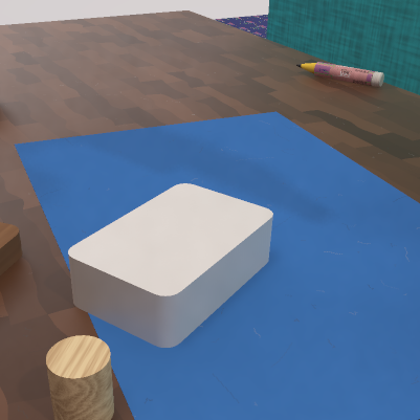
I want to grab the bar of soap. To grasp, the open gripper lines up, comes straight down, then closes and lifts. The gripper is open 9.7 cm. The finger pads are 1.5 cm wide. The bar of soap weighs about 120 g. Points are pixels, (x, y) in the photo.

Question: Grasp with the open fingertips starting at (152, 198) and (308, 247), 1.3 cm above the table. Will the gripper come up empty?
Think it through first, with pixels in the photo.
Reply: Way in: clear.
The fingers overlap it by 1.4 cm from their tips.
Width at the pads: 5.9 cm
Once gripped, the pads press on it head-on.
Weight: about 120 g
Center of mass: (177, 255), 4.4 cm horizontally from the middle of where it's gripped
The pads can hold that.
Answer: No.
